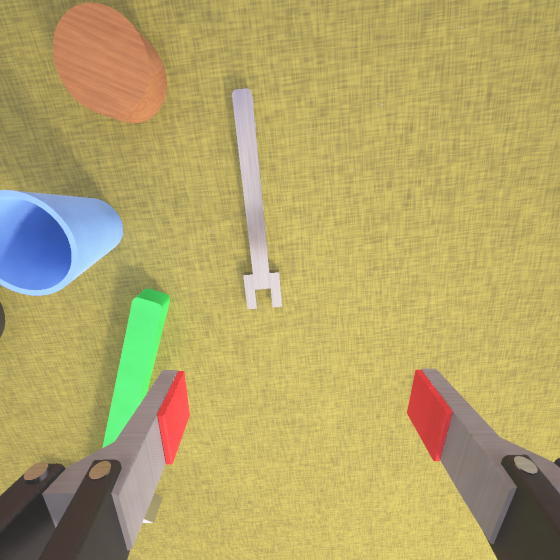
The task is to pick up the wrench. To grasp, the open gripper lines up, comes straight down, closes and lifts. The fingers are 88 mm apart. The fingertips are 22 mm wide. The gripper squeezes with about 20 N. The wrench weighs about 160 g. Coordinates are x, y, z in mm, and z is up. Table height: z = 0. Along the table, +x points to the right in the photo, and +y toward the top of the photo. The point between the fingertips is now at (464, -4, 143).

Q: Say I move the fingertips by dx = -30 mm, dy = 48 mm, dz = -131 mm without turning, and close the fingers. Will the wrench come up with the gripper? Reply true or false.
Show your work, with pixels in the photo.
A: Open fingertips: (189, 220) and (305, 221)
Their height above the table: 12 mm
Way in: clear.
Between the pads: nothing. They close 4 mm short of it.
Answer: false

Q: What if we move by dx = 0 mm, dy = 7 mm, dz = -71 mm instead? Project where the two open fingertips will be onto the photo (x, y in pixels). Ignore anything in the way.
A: (219, 302) and (361, 302)

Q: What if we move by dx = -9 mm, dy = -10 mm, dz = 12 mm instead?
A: (157, 440) and (397, 438)

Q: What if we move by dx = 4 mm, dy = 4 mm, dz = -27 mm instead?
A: (211, 346) and (395, 345)

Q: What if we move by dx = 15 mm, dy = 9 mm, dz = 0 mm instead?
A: (223, 373) and (451, 371)
